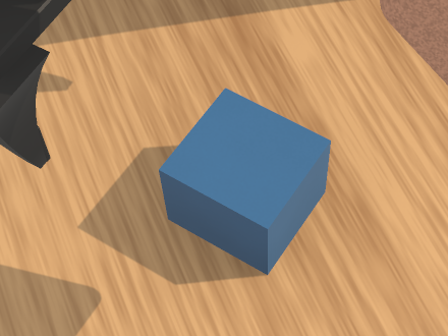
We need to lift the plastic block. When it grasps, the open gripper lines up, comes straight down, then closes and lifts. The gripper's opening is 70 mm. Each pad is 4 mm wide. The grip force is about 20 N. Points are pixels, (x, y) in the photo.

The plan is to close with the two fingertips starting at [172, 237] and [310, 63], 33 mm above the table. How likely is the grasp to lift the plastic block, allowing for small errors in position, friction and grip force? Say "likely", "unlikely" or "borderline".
unlikely
